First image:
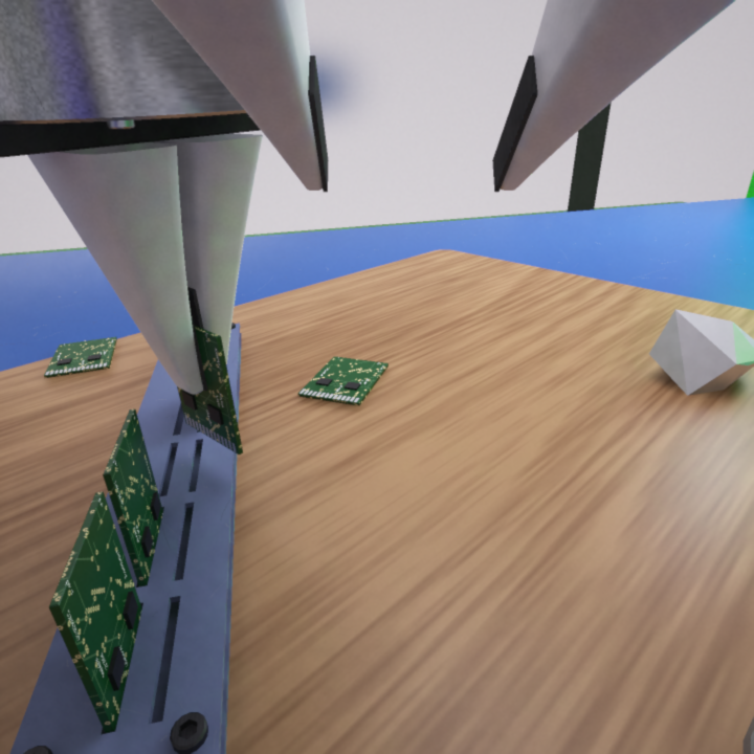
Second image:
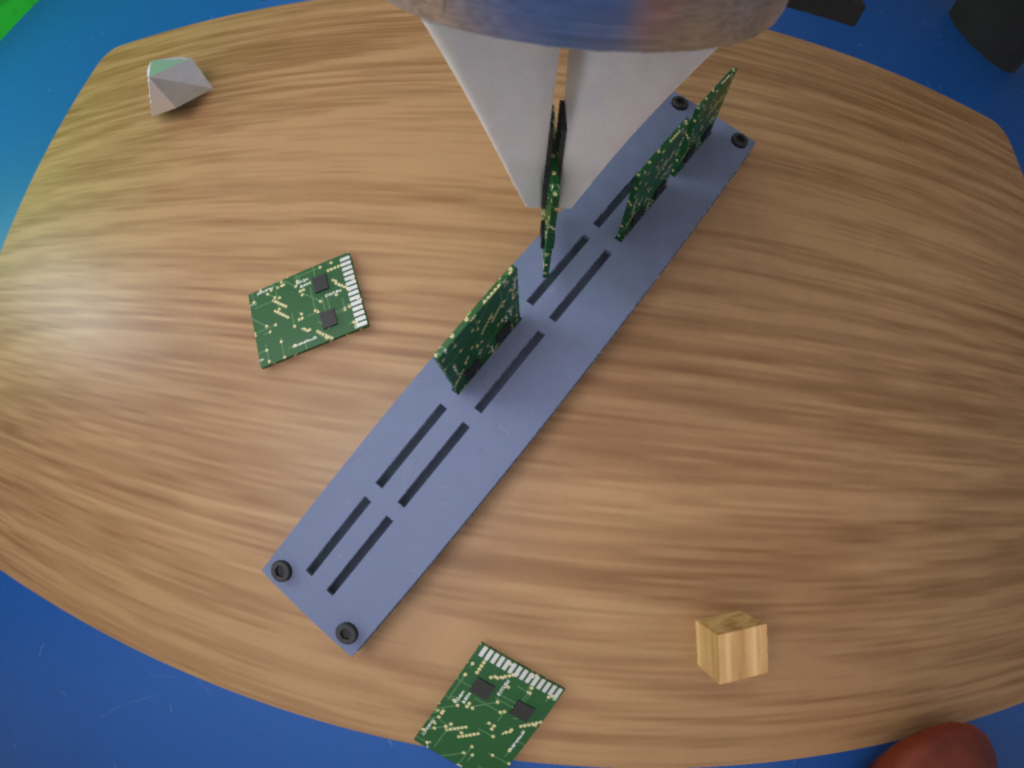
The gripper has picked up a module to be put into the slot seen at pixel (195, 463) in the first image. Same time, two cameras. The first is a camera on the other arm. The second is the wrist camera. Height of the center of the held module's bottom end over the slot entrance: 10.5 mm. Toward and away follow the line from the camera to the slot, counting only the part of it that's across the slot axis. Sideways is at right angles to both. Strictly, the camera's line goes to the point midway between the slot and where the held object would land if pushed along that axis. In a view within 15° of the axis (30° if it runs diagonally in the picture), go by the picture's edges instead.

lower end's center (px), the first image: x=213, y=437
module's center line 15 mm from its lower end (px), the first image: x=204, y=399
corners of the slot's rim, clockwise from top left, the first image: x=195, y=439, x=203, y=438, x=195, y=491, x=186, y=492
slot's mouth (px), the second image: x=559, y=268
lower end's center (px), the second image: x=544, y=234
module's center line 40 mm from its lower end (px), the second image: x=553, y=148
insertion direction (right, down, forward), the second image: [0.03, 0.23, 0.97]
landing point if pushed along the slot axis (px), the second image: x=543, y=251
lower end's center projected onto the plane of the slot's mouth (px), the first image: x=218, y=463
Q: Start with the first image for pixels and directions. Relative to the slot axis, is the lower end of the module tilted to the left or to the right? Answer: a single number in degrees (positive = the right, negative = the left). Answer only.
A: 1
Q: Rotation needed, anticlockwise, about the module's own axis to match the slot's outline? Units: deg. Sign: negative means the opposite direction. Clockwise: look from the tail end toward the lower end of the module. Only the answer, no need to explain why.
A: -39
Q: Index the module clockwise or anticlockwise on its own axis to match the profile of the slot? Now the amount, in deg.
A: clockwise, 39 deg
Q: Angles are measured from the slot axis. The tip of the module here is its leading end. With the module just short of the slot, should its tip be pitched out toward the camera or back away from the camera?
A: Out toward the camera
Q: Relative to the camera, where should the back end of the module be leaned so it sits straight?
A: Away from the camera
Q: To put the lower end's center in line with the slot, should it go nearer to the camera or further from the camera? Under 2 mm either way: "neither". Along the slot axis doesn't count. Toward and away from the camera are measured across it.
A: further
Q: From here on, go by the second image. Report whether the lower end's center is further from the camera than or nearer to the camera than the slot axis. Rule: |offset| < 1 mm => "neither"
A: further
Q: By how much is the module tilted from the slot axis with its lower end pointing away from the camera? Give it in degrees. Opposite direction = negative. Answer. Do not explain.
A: -1
